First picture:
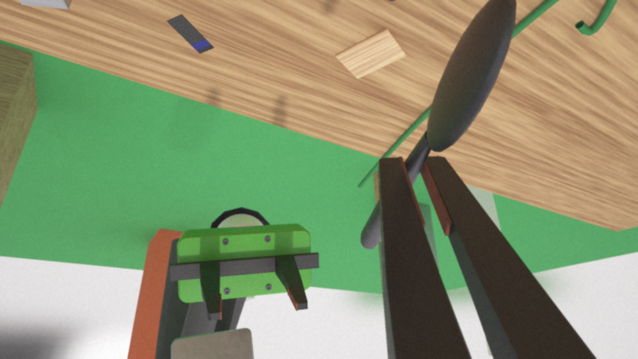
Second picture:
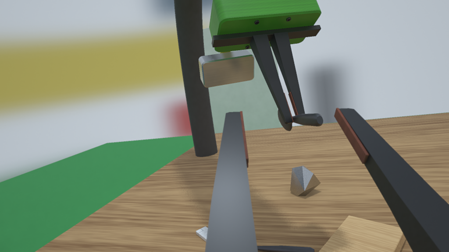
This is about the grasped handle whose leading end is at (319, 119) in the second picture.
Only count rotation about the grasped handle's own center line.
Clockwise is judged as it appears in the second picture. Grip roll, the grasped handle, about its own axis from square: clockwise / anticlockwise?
Anticlockwise

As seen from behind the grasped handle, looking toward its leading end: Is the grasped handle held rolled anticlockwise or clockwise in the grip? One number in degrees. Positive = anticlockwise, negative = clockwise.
-10

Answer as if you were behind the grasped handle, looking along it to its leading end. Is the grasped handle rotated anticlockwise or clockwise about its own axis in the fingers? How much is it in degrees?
Clockwise, 10°

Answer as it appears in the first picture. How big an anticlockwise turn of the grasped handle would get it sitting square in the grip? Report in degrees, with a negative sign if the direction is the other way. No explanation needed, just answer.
+10
